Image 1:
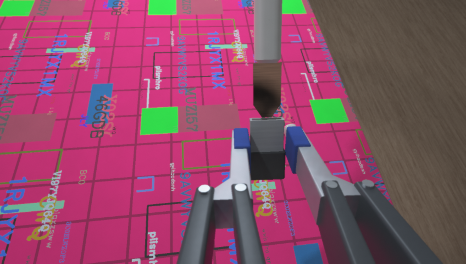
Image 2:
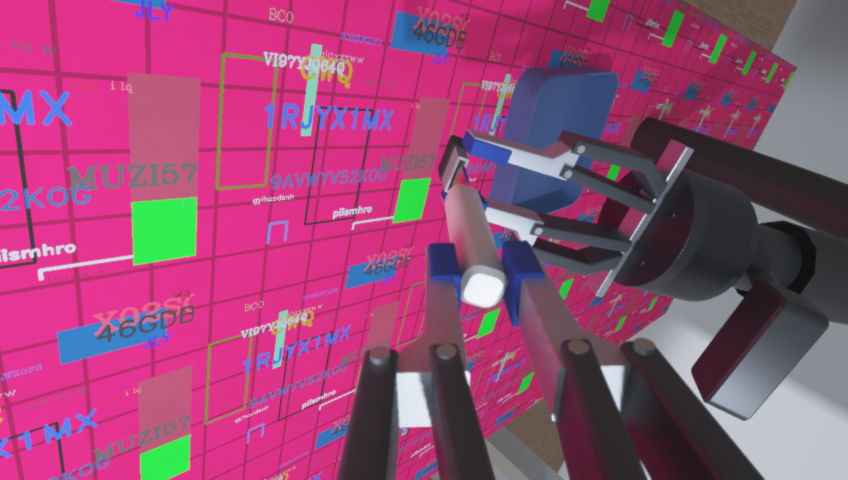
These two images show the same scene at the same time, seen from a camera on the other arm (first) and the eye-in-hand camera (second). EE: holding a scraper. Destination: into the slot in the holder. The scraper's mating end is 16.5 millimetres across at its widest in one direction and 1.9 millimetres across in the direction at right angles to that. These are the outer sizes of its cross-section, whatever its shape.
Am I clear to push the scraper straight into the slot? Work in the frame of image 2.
Yes. It's lined up and straight, so slide it straight in.
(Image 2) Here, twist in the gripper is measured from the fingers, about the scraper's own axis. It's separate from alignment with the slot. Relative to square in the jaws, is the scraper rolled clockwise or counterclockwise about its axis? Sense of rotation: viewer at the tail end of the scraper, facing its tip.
Clockwise
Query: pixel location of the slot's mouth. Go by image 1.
(266, 118)
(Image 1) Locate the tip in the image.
(266, 117)
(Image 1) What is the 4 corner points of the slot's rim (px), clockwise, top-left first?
(251, 118), (280, 117), (281, 119), (252, 120)
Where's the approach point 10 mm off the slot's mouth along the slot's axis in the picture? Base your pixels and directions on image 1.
(266, 103)
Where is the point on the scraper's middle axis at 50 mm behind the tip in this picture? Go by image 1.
(267, 30)
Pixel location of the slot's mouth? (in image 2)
(456, 175)
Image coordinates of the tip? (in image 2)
(456, 176)
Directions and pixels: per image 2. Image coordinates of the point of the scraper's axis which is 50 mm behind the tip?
(464, 213)
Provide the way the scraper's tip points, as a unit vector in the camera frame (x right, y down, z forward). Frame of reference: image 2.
[-0.02, -0.44, 0.90]
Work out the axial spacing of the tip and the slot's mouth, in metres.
0.001 m
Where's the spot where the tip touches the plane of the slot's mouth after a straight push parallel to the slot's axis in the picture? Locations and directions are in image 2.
(456, 175)
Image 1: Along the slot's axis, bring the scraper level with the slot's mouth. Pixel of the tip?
(266, 118)
